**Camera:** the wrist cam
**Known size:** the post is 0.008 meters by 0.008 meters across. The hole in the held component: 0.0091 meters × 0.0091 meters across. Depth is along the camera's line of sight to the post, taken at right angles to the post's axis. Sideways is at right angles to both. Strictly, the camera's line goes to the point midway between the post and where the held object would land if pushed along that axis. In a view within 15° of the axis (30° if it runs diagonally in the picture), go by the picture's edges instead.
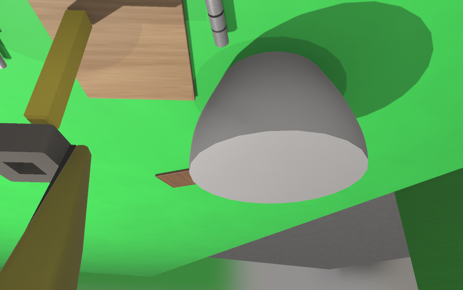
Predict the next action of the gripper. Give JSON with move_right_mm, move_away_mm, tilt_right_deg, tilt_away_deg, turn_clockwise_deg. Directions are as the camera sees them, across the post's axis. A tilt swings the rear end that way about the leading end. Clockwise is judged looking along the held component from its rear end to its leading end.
{"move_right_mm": -0.2, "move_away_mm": 0.2, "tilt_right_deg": 0, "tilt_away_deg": 0, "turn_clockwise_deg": 0}

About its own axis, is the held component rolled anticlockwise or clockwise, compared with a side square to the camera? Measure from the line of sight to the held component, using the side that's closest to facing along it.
anticlockwise
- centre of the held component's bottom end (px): (35, 142)
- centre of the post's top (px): (41, 124)
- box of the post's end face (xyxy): [26, 118, 54, 129]
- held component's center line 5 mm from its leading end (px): (30, 155)
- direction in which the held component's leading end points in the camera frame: [0.02, -0.88, 0.47]
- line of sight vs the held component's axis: 66°

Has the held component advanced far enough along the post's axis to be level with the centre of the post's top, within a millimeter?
no
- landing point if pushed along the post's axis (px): (41, 124)
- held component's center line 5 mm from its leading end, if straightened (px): (30, 155)
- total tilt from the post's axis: 0°
